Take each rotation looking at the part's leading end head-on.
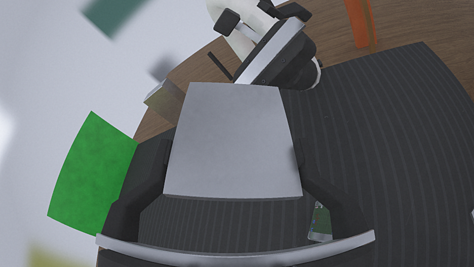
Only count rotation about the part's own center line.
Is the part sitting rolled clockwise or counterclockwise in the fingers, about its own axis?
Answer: counterclockwise
